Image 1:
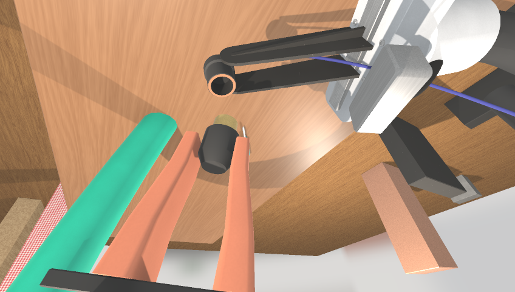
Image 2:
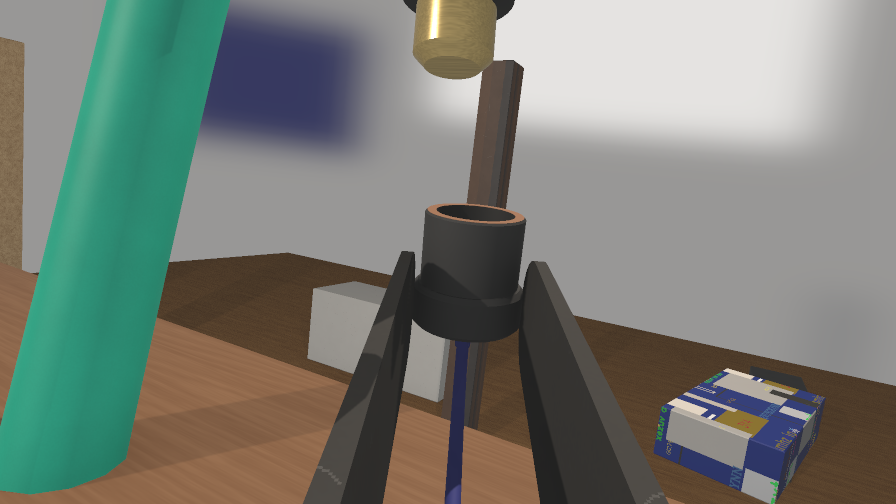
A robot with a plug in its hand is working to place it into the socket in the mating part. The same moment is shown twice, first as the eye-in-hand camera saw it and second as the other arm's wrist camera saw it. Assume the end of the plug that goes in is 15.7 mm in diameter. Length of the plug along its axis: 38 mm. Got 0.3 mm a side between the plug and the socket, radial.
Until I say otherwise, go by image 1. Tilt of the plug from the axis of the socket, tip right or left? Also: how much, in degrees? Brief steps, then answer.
Tip at [226, 120]
30 mm back along its center line: [216, 156]
If it were straight, that would be at [233, 155]
The difference has a component of 16.1 px left
At about 1.7 px/mm, that's 16.1 / 1.7 = 9.5 mm
Its tail end leans asin(9.5 / 30) = 18° that way, so its tip points right
Final answer: 18° right

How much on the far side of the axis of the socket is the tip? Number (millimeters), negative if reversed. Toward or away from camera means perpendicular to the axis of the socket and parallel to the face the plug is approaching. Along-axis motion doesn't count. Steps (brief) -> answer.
Image 1: tip at [226, 120], socket at [222, 86]
Image 2: tip at [452, 68], socket at [475, 212]
Let g be the gap along the axis, d the offset away from image 1's camera, and s the offset to the right in image 1
s ≈ -1.0 mm
In image 1 it looks 22.3 mm out along the axis: 0.59 g + 0.81 d = 22.3
In image 2 it looks 27.3 mm out along the axis: 0.98 g - 0.02 d - 0.18 s = 27.3
Solving: g = 27.8 mm, d = 7.3 mm
Final answer: 7.3
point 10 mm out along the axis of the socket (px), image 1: [223, 94]
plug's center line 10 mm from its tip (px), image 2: [456, 18]
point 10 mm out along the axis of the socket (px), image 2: [480, 164]
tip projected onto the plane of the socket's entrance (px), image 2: [440, 209]
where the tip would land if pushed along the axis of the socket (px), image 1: [222, 94]

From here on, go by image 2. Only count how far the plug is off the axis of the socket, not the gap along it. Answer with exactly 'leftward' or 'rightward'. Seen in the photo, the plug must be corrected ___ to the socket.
rightward
